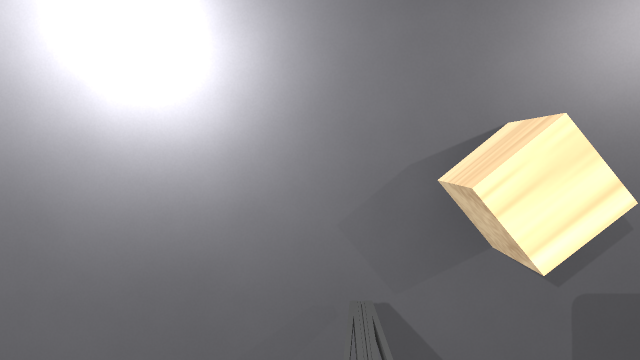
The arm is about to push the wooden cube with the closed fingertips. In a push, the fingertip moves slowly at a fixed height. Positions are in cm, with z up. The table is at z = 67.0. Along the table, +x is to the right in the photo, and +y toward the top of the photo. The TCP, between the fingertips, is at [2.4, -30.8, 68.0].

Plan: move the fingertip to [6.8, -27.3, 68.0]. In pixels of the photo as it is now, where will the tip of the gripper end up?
[500, 198]

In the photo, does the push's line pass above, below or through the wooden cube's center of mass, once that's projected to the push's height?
Through it

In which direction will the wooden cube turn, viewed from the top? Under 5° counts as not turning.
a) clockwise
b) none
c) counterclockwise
b

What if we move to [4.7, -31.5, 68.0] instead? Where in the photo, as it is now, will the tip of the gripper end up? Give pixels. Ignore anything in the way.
[432, 328]
